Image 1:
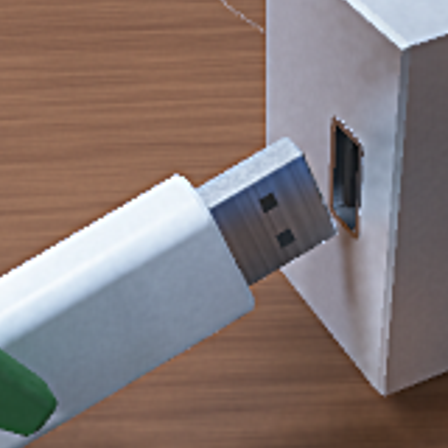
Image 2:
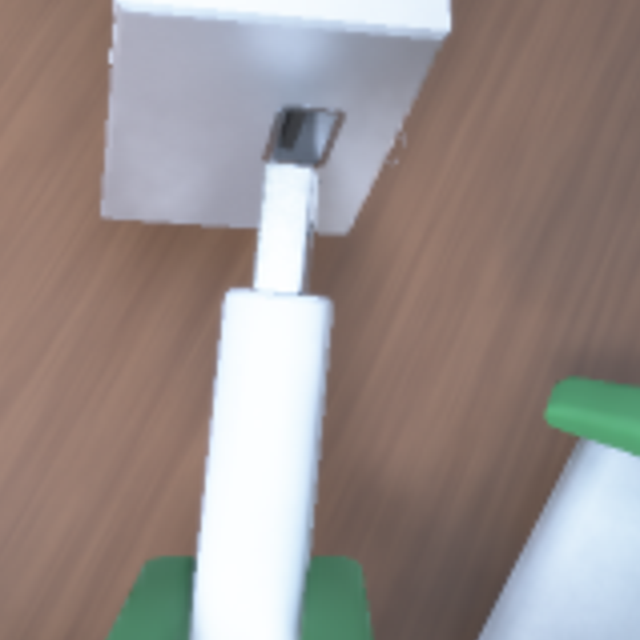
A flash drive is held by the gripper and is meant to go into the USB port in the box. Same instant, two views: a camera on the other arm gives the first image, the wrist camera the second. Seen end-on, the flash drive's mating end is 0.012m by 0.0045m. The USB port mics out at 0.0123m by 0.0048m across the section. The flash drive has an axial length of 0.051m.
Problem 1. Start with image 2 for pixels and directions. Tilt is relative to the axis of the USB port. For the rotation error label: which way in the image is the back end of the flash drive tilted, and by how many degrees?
Left, 4°

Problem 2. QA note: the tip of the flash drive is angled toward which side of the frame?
Right

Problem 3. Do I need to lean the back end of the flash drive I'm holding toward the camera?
Yes.

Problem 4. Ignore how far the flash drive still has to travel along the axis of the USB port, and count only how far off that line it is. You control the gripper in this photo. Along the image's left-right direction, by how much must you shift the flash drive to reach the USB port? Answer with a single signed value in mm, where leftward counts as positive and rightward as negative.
-0.8 mm

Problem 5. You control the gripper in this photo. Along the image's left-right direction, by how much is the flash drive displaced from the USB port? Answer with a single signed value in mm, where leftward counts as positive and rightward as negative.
+0.8 mm

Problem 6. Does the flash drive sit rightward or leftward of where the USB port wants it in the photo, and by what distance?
Leftward, 0.8 mm
